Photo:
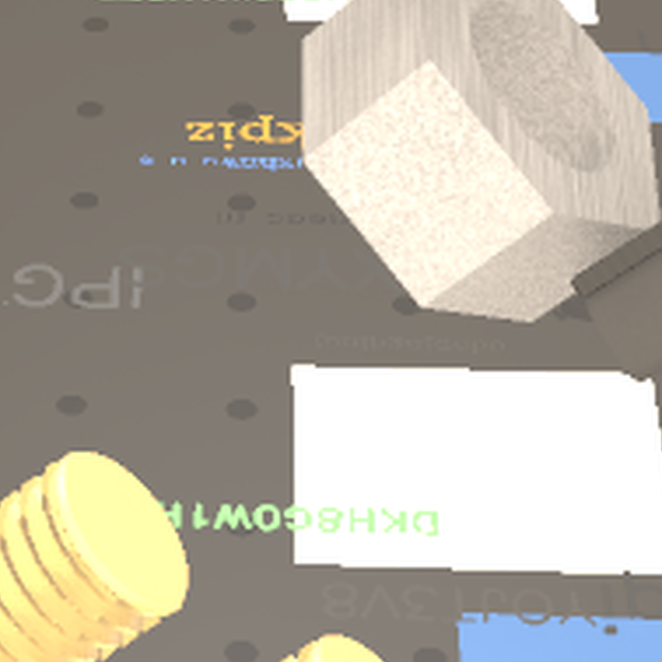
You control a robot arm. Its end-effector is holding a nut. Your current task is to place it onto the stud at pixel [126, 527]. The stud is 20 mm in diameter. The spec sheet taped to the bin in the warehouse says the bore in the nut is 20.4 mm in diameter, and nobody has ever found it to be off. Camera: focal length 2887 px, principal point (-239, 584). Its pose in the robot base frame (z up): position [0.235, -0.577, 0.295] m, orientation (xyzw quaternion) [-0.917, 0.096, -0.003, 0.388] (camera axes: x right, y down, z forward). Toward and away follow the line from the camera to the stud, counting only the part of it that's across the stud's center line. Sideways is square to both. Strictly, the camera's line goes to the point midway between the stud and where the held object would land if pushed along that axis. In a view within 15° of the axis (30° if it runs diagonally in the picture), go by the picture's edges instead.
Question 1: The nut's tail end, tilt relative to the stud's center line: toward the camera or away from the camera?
toward

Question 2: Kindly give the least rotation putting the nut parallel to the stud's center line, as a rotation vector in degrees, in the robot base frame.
[-3, 5, 4]

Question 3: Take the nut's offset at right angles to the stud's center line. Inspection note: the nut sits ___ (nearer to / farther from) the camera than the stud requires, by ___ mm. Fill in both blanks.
Farther from, 22.2 mm

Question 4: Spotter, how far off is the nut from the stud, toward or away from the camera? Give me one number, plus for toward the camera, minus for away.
-22.2 mm

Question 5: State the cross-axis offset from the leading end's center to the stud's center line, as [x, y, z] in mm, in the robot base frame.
[-8.0, -23.4, 2.4]
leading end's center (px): (415, 182)
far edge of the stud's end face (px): (158, 503)
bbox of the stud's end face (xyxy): [65, 452, 187, 603]
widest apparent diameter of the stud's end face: 177 px
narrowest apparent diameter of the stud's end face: 81 px
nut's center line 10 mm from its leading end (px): (489, 126)
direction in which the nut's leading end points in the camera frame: [-0.59, 0.47, 0.66]
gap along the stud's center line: 38.2 mm
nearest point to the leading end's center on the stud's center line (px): (419, 319)
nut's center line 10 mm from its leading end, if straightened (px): (494, 123)
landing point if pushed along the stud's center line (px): (140, 387)
